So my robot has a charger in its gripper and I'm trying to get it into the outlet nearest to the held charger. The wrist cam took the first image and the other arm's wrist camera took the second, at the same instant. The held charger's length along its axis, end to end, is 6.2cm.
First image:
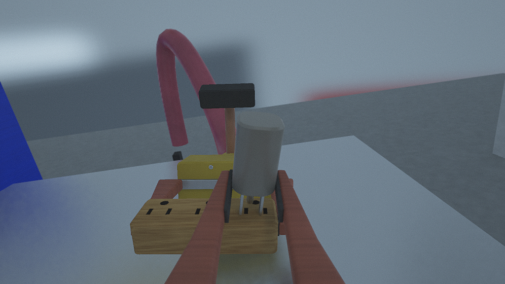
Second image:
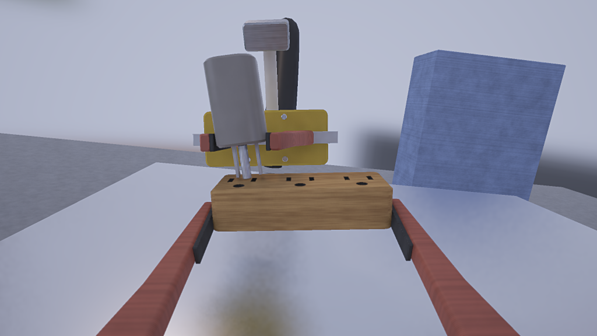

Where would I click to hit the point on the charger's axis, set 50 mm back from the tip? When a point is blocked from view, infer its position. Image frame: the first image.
(258, 138)

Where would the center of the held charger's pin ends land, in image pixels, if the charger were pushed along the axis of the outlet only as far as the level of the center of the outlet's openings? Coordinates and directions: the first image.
(249, 210)

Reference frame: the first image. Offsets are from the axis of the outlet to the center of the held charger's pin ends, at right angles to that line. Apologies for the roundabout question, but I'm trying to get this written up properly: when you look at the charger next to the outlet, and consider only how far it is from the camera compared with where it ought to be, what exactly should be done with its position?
Move it farther from the camera

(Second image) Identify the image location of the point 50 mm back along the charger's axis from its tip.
(234, 84)

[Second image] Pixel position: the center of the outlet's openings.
(240, 182)

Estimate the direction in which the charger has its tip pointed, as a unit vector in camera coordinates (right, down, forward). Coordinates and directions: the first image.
[-0.10, 0.91, 0.41]

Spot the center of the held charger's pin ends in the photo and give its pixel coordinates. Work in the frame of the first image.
(249, 207)

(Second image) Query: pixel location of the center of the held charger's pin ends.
(248, 177)

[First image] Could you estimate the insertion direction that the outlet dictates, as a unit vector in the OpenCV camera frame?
[0.01, 0.95, 0.31]

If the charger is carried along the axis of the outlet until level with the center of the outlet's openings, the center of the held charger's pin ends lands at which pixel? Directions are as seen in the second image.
(249, 180)

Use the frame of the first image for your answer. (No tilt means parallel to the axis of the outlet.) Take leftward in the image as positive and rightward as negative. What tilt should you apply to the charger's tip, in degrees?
-6°

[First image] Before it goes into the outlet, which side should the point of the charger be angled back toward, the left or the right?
It should be angled back toward the right.

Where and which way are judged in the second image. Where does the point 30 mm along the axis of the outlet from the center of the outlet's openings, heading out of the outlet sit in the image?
(237, 126)

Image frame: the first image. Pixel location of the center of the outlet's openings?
(255, 206)

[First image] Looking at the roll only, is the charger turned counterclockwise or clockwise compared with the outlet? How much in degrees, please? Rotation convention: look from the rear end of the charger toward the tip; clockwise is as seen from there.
Counterclockwise, 3°

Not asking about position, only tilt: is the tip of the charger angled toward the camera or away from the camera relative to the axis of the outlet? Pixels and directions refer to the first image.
Away

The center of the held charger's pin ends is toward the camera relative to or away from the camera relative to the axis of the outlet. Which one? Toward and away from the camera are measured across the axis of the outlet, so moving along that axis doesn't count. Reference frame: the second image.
Away

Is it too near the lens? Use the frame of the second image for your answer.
No
